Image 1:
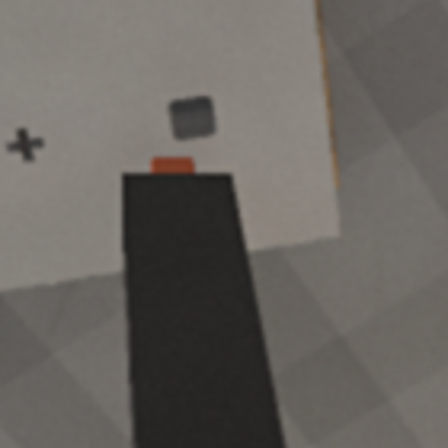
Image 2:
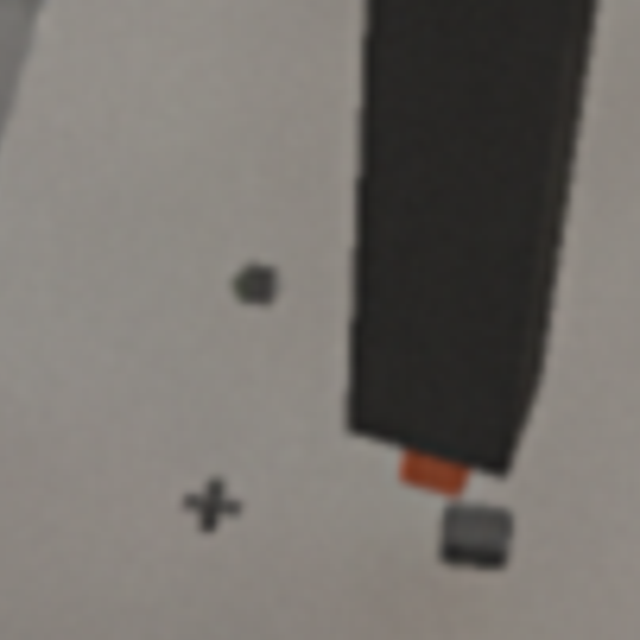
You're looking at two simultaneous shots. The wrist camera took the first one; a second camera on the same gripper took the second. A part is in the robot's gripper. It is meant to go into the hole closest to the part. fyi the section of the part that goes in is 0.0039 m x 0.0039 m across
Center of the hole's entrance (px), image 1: [192, 118]
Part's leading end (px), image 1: [172, 174]
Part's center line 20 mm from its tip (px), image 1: [186, 295]
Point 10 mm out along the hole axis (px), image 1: [198, 170]
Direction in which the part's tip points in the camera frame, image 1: [-0.13, -0.60, 0.79]
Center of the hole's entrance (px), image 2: [475, 536]
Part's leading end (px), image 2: [439, 465]
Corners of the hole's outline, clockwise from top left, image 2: [444, 500], [515, 508], [507, 572], [435, 564]
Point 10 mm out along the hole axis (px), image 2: [482, 453]
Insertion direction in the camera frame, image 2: [-0.08, 0.63, 0.77]
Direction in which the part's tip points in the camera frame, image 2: [-0.10, 0.65, 0.75]
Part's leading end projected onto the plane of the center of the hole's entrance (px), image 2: [434, 539]
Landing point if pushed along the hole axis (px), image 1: [168, 127]
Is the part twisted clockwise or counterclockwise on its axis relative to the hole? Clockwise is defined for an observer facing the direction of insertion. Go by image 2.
Clockwise
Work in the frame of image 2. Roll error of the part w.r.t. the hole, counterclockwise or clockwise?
Clockwise
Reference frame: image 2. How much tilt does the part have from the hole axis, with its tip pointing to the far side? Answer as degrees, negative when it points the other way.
-2
